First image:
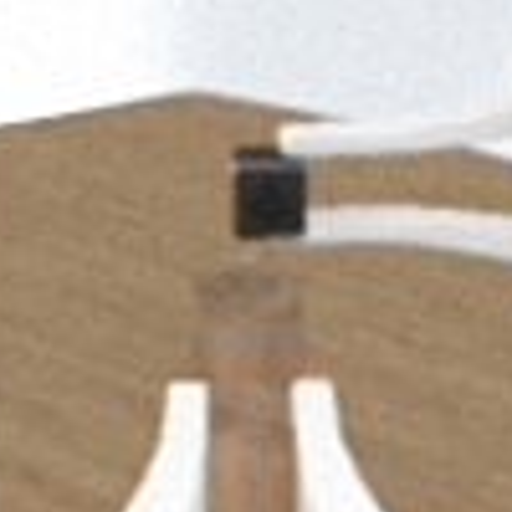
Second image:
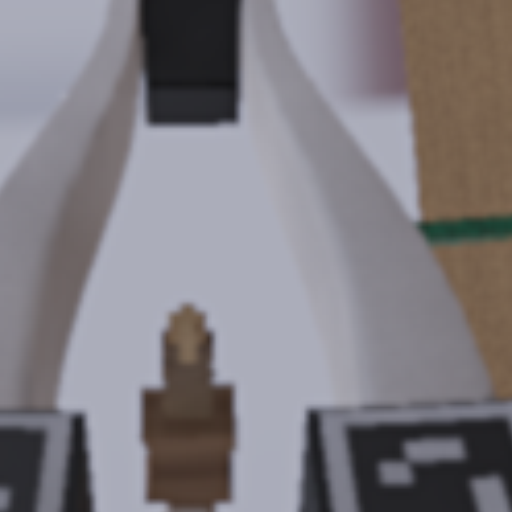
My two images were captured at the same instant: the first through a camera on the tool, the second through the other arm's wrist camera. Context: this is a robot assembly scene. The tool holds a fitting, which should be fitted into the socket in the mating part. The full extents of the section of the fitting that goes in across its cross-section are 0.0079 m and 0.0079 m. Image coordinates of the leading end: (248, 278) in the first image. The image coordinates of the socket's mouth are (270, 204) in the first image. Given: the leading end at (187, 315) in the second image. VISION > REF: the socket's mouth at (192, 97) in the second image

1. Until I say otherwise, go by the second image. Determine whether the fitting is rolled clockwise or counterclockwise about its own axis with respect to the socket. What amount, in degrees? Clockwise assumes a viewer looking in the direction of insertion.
Hard to tell from this view: probably between 4° clockwise and 27° counterclockwise. A closer look or another angle would help.
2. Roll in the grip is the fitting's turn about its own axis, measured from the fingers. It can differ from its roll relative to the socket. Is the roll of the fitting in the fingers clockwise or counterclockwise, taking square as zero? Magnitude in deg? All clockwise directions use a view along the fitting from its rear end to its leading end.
Unclear from this view: somewhere between 24° clockwise and 6° counterclockwise. A closer look or another angle would help.
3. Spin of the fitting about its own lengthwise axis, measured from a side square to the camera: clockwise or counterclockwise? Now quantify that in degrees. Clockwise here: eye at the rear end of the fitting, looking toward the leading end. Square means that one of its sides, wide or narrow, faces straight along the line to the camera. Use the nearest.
Hard to tell from this view: probably between 4° clockwise and 29° counterclockwise. A closer look or another angle would help.
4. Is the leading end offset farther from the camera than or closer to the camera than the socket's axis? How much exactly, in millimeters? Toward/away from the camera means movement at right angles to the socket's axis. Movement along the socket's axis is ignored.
Farther, 4 mm
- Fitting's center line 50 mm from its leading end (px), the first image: (250, 390)
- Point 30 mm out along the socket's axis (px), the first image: (273, 243)
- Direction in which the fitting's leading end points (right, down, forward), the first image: [-0.01, -0.47, 0.88]
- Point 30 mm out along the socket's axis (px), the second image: (193, 234)
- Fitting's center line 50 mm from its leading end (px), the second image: (188, 460)
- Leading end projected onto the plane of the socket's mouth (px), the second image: (182, 81)
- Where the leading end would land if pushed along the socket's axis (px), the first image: (247, 197)
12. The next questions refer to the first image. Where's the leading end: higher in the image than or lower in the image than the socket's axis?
Higher
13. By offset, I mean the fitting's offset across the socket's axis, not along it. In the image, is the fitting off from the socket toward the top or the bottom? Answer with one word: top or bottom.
top
